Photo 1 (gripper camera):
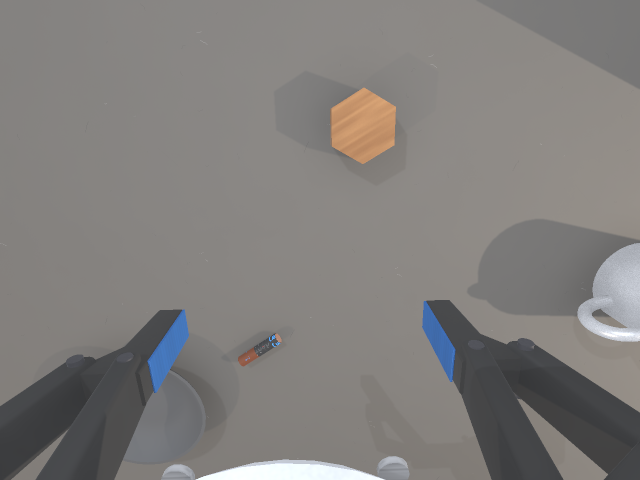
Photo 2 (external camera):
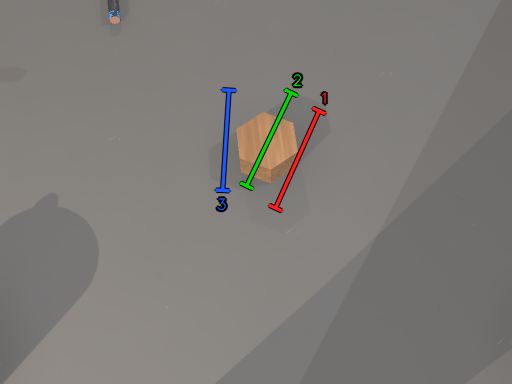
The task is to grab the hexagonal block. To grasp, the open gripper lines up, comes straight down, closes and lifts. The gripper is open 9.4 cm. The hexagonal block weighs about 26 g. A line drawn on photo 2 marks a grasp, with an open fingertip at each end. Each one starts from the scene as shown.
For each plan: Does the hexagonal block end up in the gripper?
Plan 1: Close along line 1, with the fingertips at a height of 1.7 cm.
No
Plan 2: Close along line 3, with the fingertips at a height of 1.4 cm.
No
